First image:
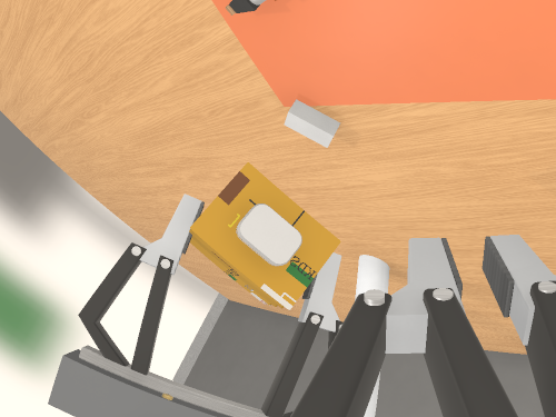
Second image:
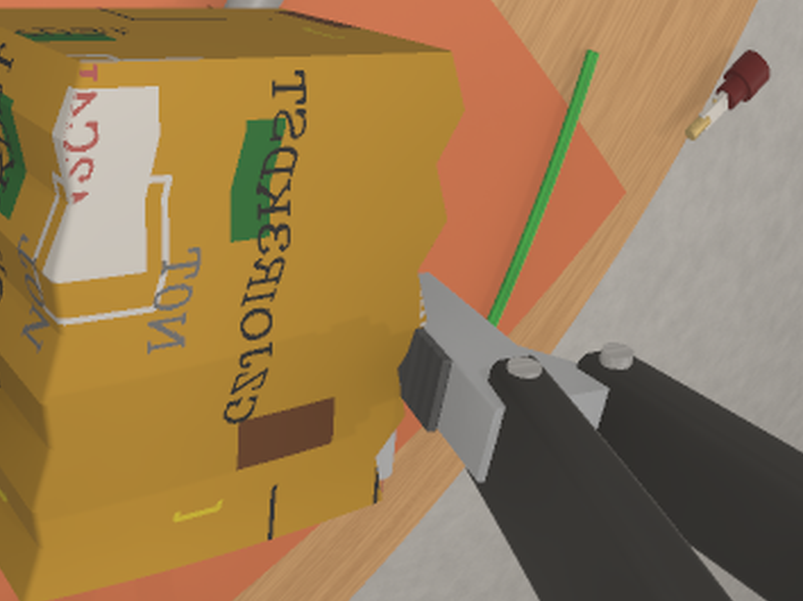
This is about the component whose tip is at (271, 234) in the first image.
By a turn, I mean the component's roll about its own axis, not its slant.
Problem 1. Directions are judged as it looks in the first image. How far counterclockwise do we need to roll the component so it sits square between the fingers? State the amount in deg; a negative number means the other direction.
+19
